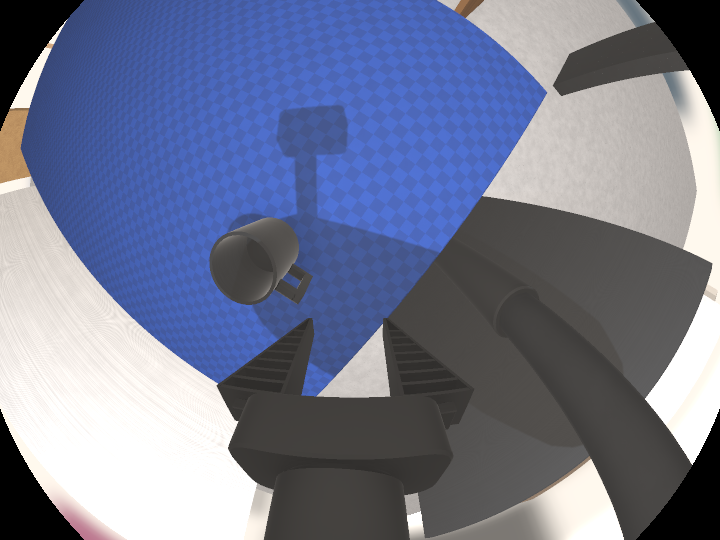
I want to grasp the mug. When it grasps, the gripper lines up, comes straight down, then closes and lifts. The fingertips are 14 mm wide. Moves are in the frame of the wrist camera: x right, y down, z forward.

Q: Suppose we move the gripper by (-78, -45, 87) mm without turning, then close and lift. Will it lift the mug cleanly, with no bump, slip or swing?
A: Yes

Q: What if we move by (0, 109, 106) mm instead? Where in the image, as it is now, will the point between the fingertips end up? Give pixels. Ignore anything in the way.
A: (353, 392)

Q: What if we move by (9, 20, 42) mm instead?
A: (360, 337)
